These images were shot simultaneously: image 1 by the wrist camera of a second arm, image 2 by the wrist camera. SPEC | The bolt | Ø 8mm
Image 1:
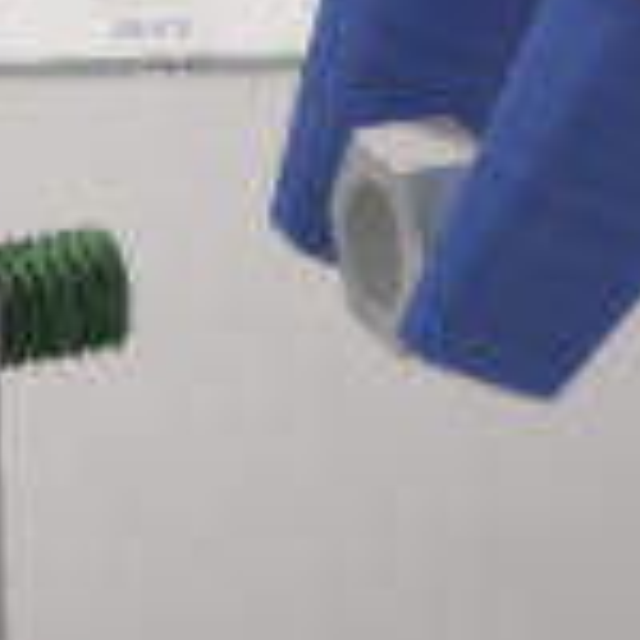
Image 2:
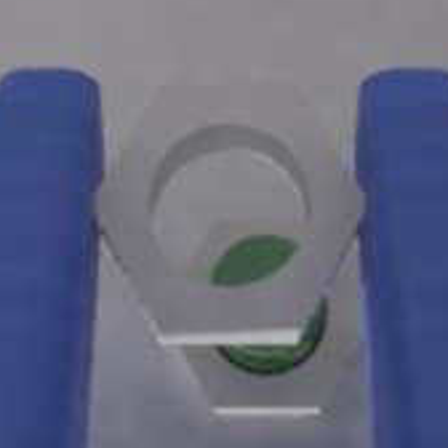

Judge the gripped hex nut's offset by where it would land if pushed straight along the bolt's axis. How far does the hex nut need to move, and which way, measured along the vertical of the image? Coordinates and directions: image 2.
1.4 mm toward the bottom

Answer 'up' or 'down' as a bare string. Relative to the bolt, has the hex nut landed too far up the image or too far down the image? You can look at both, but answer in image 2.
up

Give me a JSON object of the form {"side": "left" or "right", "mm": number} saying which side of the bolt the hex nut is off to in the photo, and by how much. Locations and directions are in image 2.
{"side": "left", "mm": 1.7}
